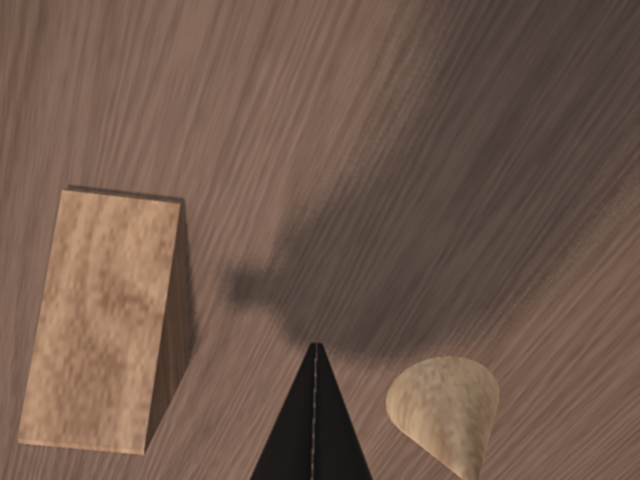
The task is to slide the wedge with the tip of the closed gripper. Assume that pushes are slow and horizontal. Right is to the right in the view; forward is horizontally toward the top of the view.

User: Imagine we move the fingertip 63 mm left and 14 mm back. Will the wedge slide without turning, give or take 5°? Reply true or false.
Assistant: false

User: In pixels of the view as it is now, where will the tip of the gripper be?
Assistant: (146, 374)

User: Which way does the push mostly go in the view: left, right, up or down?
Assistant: left

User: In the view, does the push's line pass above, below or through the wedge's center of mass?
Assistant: Below it

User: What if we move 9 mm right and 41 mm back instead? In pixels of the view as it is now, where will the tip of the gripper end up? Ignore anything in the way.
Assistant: (340, 429)

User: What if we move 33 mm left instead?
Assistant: (223, 345)
